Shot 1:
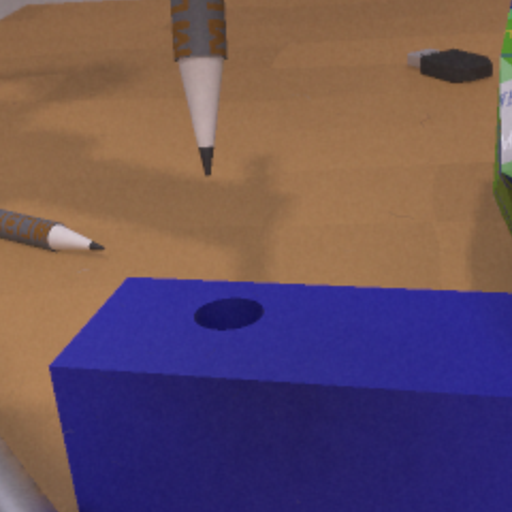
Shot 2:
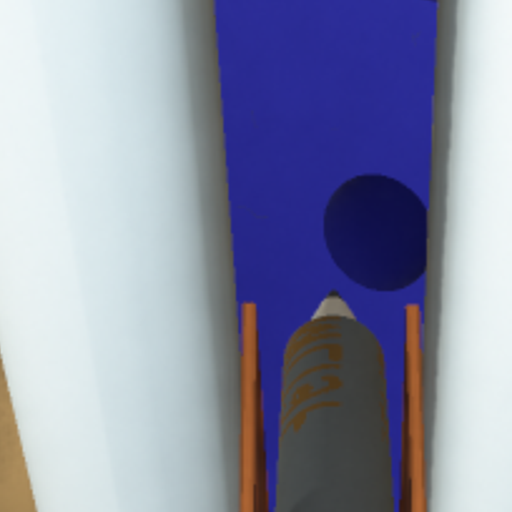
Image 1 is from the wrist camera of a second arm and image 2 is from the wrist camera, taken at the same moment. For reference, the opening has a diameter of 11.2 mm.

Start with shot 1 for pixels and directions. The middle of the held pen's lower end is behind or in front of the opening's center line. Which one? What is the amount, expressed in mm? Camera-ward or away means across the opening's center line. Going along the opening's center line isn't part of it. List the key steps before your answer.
Shot 1: leading end at (207, 176), opening at (228, 313)
Shot 2: leading end at (333, 294), opening at (378, 233)
Let g be the gap along the axis, d the offset away from shot 1's camera, and s the offset to the right in shot 1
s ≈ -0.8 mm
In shot 1 it looks 21.0 mm out along the axis: 0.9 g + 0.44 d = 21.0
In shot 2 it looks 6.2 mm out along the axis: 0.44 g - 0.76 d + 0.47 s = 6.2
Solving: g = 21.5 mm, d = 3.8 mm
Final answer: 3.8 mm behind
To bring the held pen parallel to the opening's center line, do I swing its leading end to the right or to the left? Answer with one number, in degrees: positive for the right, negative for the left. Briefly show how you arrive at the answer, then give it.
Leading end at (207, 176)
20 mm back along its center line: (199, 39)
If it were straight, that would be at (192, 41)
The difference has a component of 7.3 px to the right
At about 6.89 px/mm, that's 7.3 / 6.89 = 1.1 mm
Its back end leans asin(1.1 / 20) = 3° that way, so its leading end points to the left
Final answer: 3
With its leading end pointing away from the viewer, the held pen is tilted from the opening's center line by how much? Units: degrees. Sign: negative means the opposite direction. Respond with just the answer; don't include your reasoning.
-20
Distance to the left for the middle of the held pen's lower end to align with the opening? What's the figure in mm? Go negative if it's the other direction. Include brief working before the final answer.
Leading end at (207, 176), opening at (228, 313)
Gap along the axis ≈ 21.5 mm
Pushed straight in, it lands at (222, 303)
Its miss has a component of 5.3 px to the left
Scale that way ≈ 6.29 px/mm
Offset = 5.3 / 6.29 = 0.8 mm
Final answer: -0.8
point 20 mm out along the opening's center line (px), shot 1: (215, 193)
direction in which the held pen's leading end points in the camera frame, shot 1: [0.05, 0.99, 0.13]
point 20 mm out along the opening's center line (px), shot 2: (301, 301)
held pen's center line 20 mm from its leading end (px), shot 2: (334, 377)
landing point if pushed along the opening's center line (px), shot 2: (414, 220)
